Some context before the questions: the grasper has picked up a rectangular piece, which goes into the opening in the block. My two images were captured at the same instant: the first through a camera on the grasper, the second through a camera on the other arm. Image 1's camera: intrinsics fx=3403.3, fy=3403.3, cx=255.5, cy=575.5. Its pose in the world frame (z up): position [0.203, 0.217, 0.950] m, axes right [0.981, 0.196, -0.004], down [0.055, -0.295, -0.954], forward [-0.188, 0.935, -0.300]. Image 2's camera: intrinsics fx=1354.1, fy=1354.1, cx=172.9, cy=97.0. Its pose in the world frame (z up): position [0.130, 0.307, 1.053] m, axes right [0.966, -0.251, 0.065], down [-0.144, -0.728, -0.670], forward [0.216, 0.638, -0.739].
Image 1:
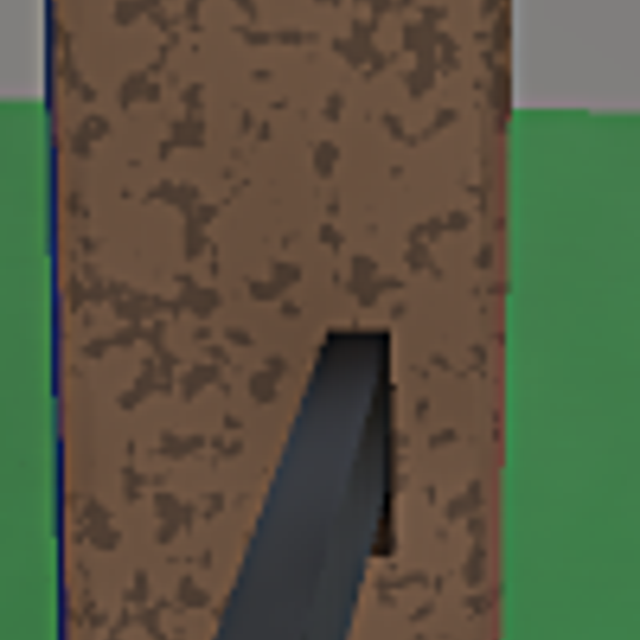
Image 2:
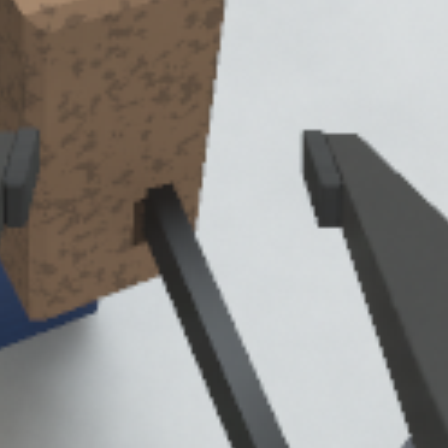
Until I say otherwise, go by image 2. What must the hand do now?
Tilt the rectangular piece's tail end 7° to the right, pivoting on its leading end. Shift the rectangular piece 2 mm to the left and 4 mm away from the viewer. Then slide it straight in.
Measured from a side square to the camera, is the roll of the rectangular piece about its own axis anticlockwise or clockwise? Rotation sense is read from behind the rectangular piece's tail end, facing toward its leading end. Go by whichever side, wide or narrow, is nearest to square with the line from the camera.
clockwise
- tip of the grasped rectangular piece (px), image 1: [357, 406]
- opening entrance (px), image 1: [352, 471]
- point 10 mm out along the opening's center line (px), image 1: [359, 516]
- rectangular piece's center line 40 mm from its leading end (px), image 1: [296, 608]
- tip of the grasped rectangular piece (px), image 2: [156, 206]
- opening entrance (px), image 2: [149, 219]
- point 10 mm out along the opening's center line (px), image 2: [179, 269]
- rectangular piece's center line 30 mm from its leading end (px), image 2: [230, 380]
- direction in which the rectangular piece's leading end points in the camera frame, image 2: [-0.33, -0.72, 0.61]
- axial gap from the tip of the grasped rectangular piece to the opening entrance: 1 mm
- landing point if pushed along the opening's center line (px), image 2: [152, 199]
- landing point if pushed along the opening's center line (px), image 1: [356, 401]
